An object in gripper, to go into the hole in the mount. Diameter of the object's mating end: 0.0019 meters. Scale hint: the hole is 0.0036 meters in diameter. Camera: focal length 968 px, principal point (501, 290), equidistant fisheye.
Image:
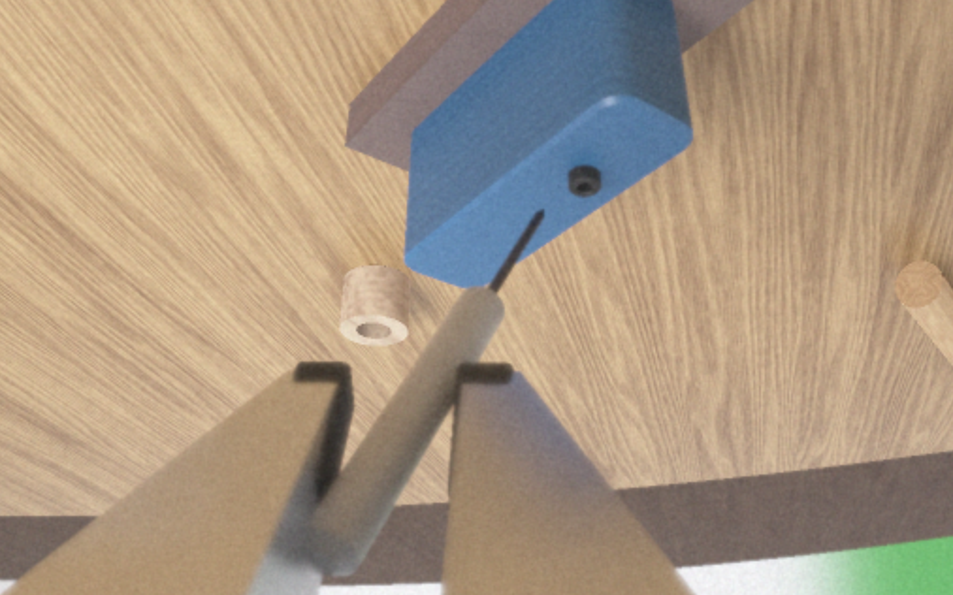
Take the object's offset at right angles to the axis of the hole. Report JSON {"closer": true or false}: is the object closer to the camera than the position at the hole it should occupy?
{"closer": true}
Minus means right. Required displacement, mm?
-8.3 mm
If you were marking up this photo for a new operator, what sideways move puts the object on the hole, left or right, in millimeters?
Right, 8.3 mm
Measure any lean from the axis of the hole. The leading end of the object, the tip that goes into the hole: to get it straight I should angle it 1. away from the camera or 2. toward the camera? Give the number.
2
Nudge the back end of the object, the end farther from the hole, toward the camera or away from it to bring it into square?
Away from it
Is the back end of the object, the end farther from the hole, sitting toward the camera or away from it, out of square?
Toward the camera
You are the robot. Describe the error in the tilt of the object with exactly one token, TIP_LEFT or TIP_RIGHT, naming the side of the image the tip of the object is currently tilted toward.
TIP_RIGHT
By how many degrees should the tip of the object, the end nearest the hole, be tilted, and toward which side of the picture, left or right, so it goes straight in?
16° to the left
